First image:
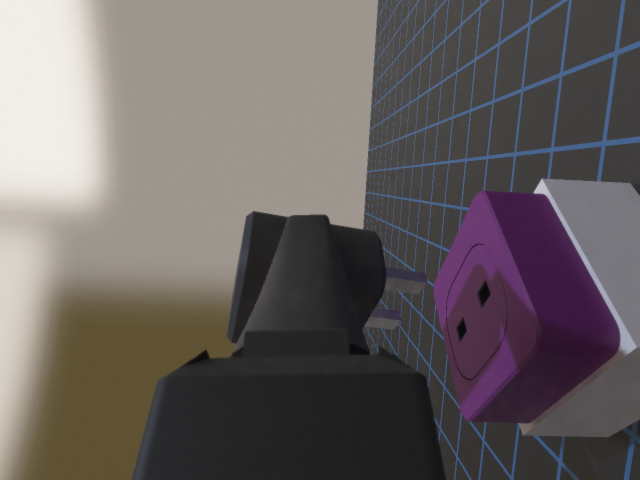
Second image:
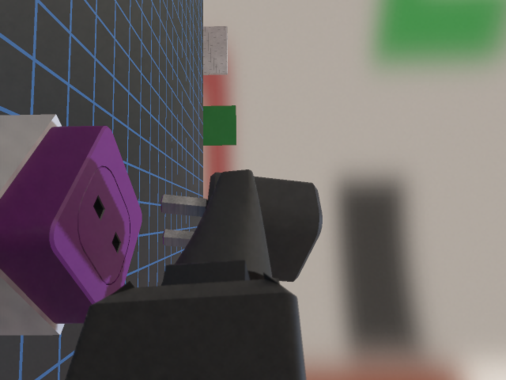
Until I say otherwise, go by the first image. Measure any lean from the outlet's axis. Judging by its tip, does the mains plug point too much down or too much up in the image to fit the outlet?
down
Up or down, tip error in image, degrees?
Down 5.4°
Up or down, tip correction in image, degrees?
Up 5.4°
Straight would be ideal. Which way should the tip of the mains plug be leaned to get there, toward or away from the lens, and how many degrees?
Toward the lens, 8.2°
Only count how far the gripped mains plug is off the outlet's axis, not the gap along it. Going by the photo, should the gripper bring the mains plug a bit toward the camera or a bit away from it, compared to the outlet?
A bit toward the camera, 1 mm.
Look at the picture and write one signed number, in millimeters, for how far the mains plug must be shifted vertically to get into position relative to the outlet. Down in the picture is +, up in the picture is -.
+2 mm
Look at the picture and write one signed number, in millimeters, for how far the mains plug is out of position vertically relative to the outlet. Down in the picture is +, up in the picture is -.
-2 mm
